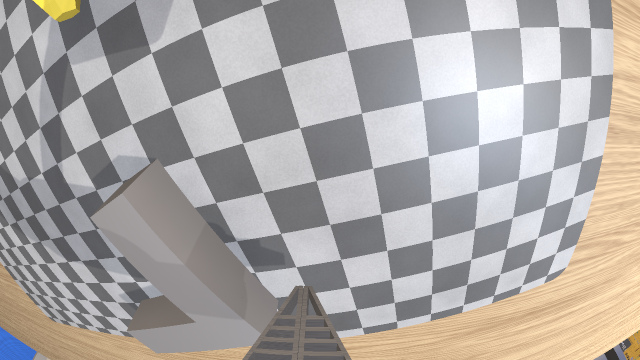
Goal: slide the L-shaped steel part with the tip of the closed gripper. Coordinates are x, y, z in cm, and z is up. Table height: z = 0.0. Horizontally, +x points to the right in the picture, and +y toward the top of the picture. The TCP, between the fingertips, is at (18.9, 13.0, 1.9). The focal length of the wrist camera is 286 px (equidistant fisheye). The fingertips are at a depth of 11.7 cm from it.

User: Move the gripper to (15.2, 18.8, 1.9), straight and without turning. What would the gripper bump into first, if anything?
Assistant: Nothing
